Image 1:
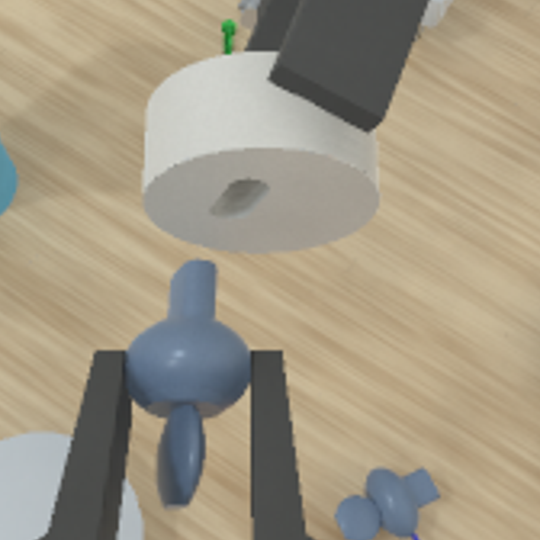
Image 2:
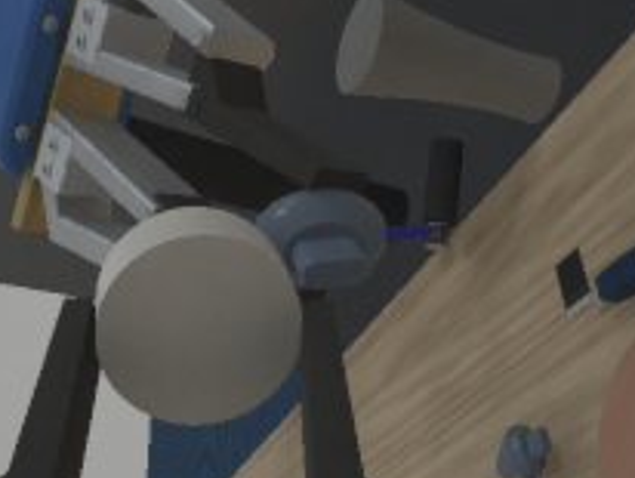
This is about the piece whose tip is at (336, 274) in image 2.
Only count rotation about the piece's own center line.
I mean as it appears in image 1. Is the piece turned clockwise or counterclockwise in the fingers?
Clockwise
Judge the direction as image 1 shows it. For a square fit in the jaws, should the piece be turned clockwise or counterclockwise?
Counterclockwise
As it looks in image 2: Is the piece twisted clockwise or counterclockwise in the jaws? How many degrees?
Counterclockwise, 22 degrees
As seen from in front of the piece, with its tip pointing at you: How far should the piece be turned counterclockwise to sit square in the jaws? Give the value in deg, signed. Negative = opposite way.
-22
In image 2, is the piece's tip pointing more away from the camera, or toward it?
Toward
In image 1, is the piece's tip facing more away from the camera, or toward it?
Away
